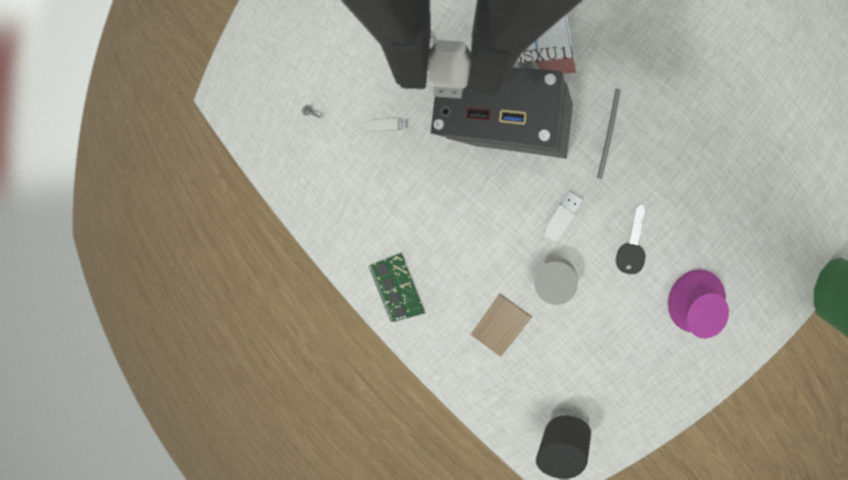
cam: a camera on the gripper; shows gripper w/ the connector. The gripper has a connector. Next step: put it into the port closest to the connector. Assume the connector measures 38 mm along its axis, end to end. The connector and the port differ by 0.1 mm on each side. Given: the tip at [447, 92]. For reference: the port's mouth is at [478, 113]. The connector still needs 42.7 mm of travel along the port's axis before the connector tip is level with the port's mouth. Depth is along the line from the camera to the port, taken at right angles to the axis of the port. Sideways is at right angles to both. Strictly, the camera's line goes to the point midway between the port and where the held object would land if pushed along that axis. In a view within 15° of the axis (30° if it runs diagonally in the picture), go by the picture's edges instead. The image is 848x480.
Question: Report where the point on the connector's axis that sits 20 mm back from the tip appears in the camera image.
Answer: [449, 70]

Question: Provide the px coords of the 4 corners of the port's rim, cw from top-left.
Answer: [467, 108], [489, 110], [488, 119], [466, 117]

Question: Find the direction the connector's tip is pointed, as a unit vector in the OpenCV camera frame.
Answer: [0.03, 0.04, 1.00]

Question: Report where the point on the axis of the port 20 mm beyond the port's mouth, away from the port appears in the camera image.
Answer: [465, 107]

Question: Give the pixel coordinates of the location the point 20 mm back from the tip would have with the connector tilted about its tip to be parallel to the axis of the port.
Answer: [427, 82]

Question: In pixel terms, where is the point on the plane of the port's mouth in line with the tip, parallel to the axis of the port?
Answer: [478, 110]

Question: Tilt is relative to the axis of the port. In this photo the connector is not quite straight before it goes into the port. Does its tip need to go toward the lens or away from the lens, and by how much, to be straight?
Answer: Toward the lens, 15°

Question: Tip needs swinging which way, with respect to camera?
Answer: Toward the camera.

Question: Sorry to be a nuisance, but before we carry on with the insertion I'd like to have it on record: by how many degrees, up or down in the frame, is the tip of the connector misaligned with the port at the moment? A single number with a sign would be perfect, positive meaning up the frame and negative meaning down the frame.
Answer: -23°

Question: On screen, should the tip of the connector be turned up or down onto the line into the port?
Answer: up

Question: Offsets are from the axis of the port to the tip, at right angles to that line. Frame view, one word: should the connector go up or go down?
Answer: down

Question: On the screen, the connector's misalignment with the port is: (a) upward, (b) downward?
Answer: (a) upward
